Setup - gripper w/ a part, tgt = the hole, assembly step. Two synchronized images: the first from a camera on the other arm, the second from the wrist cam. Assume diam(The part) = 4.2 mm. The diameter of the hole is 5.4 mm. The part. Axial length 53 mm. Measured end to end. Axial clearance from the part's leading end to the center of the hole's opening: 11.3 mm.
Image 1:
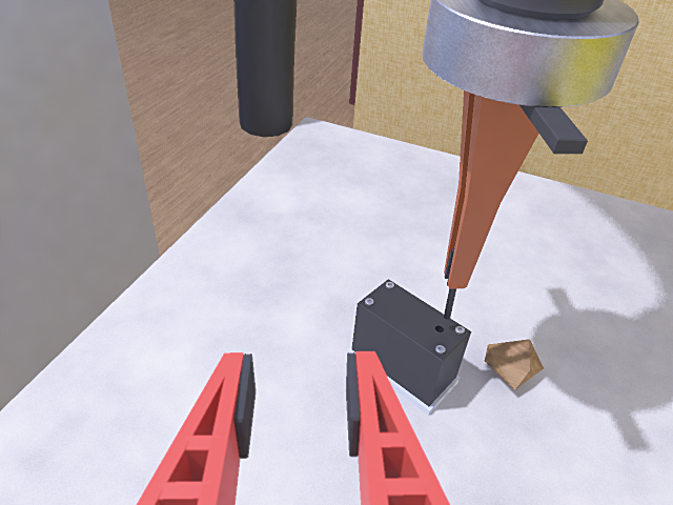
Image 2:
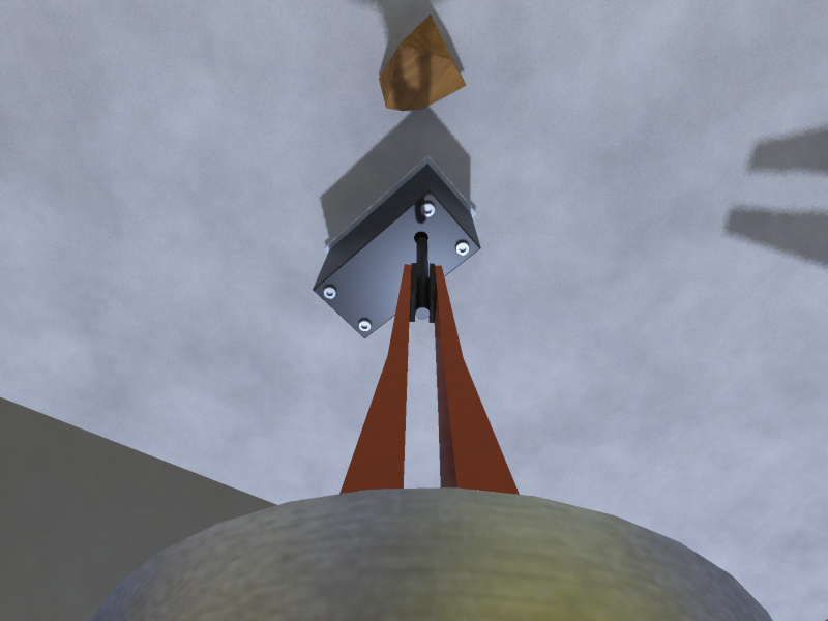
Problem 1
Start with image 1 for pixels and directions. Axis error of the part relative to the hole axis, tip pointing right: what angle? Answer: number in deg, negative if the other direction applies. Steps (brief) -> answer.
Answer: Tip at (447, 316)
20 mm back along its center line: (451, 293)
If it were straight, that would be at (453, 293)
The difference has a component of 1.6 px left
At about 1.76 px/mm, that's 1.6 / 1.76 = 0.9 mm
Its back end leans asin(0.9 / 20) = 3° that way, so its tip points right
=> 3
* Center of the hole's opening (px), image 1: (439, 328)
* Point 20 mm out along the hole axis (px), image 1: (445, 306)
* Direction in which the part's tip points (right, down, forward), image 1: [-0.01, 0.75, 0.66]
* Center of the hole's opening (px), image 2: (421, 237)
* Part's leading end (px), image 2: (422, 242)
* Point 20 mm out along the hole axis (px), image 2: (421, 256)
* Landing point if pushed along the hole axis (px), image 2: (422, 232)
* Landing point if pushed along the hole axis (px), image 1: (443, 329)
